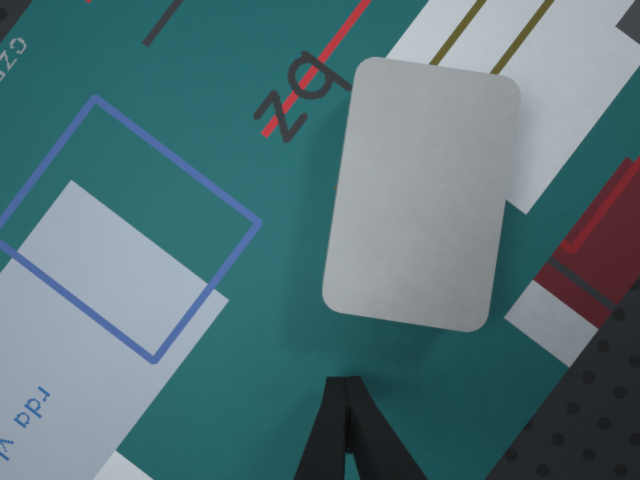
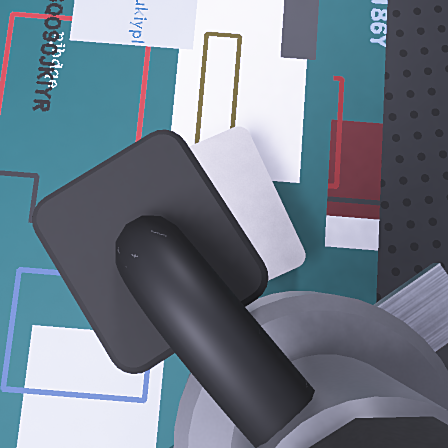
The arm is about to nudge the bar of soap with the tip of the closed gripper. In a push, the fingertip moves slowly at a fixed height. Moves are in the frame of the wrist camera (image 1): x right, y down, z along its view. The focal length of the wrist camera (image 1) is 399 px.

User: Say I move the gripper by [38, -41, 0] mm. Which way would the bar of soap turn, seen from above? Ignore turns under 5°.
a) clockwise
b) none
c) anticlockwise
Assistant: c
